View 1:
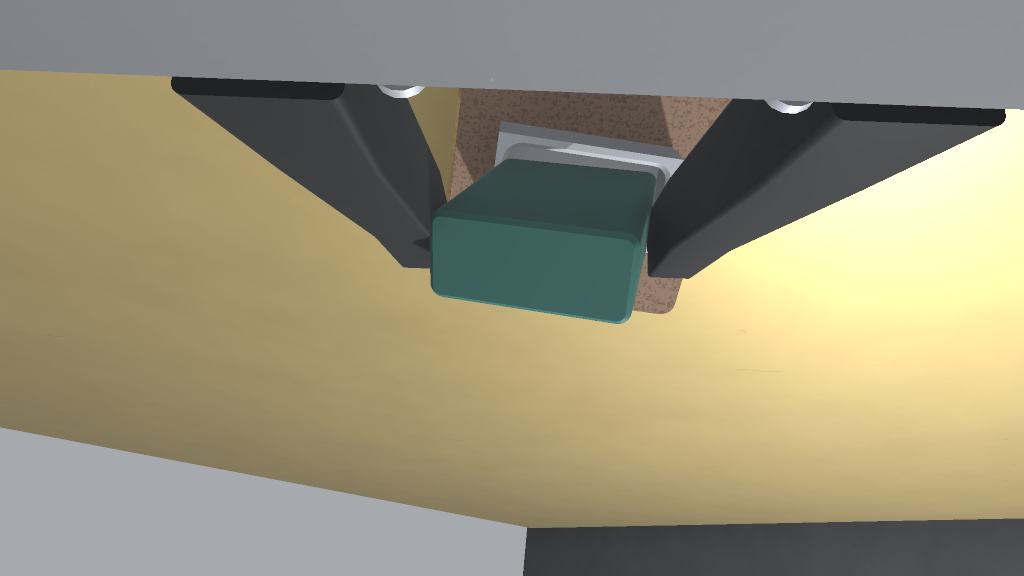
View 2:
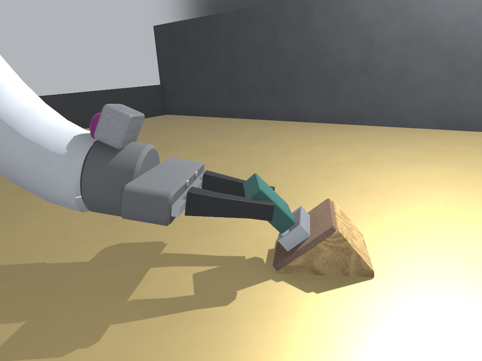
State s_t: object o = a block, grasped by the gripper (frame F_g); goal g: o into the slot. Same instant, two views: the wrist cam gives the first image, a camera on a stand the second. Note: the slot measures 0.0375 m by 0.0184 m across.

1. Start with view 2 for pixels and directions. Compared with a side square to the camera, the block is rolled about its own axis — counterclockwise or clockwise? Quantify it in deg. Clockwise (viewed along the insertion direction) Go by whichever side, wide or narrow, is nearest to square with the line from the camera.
Clockwise, 13 degrees

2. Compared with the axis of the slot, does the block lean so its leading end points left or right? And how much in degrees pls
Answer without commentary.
Right, 4 degrees

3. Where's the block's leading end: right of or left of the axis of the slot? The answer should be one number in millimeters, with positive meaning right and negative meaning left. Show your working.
Leading end at [284, 218], slot at [290, 222]
Gap along the axis ≈ 6.1 mm
Pushed straight in, it lands at [289, 223]
Its miss has a component of 1.6 px left
Scale that way ≈ 1.15 px/mm
Offset = 1.6 / 1.15 = 1.4 mm
Final answer: -1.4

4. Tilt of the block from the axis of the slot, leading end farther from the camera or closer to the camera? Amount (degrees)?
Farther, 14 degrees

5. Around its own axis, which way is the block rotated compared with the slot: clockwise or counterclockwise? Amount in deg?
Counterclockwise, 6 degrees

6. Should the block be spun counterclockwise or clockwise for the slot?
Clockwise

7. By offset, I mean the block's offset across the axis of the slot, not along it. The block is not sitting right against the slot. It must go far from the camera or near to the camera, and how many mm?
Far from the camera, by 2.0 mm.

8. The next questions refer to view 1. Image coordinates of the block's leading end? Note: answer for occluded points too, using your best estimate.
[574, 199]

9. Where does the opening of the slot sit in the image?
[582, 195]

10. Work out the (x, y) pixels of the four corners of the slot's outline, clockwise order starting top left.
[509, 145], [670, 169], [650, 243], [498, 220]

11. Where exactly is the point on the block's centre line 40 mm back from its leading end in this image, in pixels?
[533, 260]

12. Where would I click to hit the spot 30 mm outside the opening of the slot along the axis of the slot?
[595, 242]

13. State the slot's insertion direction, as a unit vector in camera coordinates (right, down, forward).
[0.02, -0.43, 0.90]

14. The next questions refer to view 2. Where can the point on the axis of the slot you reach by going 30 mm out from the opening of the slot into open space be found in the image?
[268, 196]

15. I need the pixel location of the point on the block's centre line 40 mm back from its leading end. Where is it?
[254, 189]

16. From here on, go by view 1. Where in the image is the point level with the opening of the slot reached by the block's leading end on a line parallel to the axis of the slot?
[572, 191]

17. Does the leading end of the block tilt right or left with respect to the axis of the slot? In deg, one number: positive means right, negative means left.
13

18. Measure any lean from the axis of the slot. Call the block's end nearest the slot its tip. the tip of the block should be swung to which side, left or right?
left
